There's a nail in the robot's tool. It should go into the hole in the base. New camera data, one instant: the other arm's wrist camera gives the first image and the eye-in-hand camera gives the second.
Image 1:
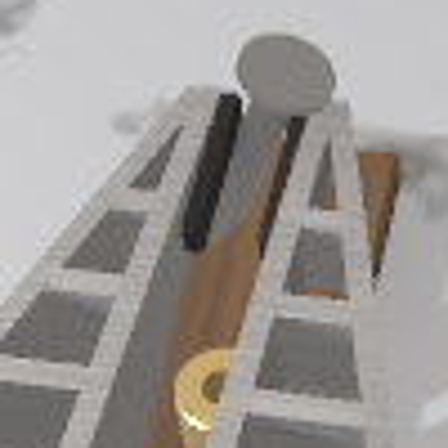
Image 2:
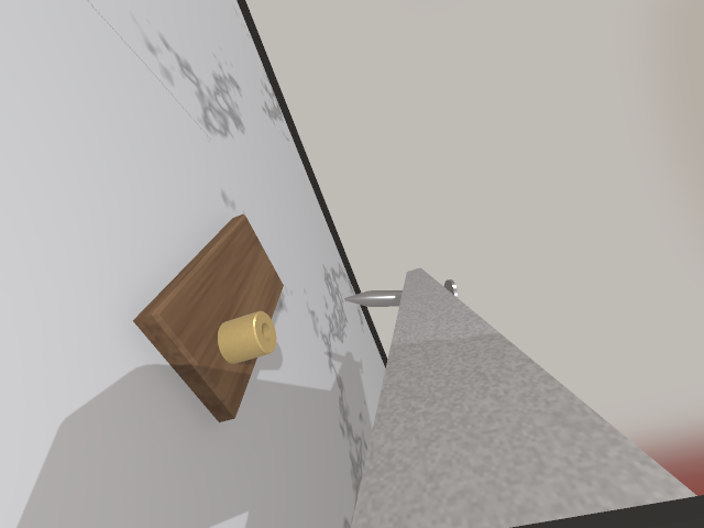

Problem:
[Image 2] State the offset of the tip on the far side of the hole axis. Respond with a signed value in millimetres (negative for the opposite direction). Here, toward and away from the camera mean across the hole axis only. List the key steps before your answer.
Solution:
Image 2: tip at (344, 299), hole at (266, 331)
Image 1: tip at (211, 242), hole at (222, 387)
Let g be the gap along the axis, d the offset away from image 2's camera, and s the offset downward in image 2
s ≈ -2.5 mm
In image 2 it looks 24.1 mm out along the axis: 0.89 g + 0.45 d + 0.01 s = 24.1
In image 1 it looks 1.9 mm across the axis (right is positive): 0.82 d + 0.58 s = 1.9
Solving: g = 25.0 mm, d = 4.1 mm
Answer: 4.1
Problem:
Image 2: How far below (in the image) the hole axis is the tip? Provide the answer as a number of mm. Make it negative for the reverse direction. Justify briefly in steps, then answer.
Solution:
Tip at (344, 299), hole at (266, 331)
Gap along the axis ≈ 24.9 mm
Pushed straight in, it lands at (270, 322)
Its miss has a component of 8.1 px toward the top of the picture
Scale that way ≈ 3.28 px/mm
Offset = 8.1 / 3.28 = 2.5 mm
Answer: -2.5
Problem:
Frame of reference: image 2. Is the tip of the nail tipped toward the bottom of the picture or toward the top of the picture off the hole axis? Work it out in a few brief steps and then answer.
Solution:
Tip at (344, 299)
10 mm back along its center line: (377, 298)
If it were straight, that would be at (376, 289)
The difference has a component of 9.2 px toward the bottom of the picture
At about 3.37 px/mm, that's 9.2 / 3.37 = 2.7 mm
Its rear end leans asin(2.7 / 10) = 16° that way, so its tip points toward the top of the picture
Answer: Up
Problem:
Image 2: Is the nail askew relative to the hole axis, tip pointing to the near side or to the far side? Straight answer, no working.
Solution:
Near side
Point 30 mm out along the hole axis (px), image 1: (196, 247)
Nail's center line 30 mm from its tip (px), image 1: (281, 85)
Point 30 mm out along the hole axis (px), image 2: (360, 303)
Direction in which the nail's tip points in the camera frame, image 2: [-1.00, 0.01, -0.03]
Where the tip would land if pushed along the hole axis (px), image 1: (231, 357)
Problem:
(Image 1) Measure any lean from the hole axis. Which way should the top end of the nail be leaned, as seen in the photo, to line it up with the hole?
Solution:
Left
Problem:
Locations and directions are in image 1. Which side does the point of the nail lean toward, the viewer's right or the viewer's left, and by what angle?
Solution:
The viewer's left, 20°
